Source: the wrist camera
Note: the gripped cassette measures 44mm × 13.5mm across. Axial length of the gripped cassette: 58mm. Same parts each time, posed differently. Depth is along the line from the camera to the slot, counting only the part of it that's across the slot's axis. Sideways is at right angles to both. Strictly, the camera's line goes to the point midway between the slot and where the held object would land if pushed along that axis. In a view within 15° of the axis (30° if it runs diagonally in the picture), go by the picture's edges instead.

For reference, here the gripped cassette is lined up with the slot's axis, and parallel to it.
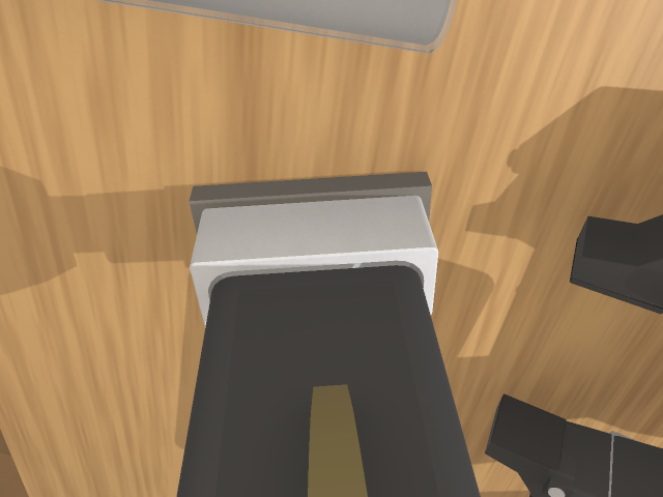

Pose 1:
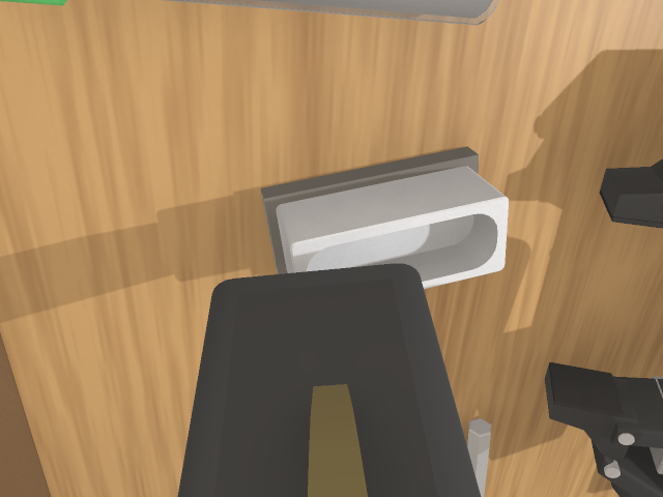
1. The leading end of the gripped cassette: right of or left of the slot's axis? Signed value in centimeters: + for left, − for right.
+2.06
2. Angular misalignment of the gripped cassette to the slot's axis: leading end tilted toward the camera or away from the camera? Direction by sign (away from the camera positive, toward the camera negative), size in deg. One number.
-3
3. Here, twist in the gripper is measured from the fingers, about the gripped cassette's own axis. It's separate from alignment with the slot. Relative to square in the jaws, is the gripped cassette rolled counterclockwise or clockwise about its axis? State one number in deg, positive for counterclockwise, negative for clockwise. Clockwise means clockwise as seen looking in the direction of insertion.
+2

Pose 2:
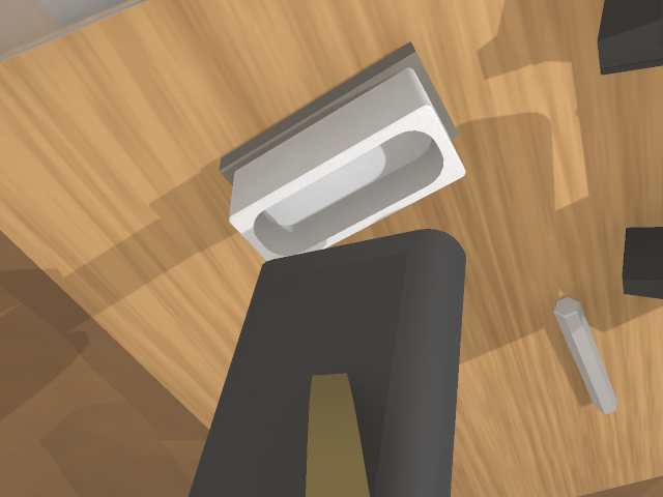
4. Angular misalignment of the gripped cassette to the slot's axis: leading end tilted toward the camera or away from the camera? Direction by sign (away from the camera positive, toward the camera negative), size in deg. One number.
-13
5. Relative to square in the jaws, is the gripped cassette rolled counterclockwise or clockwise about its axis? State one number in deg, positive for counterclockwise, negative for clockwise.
+26
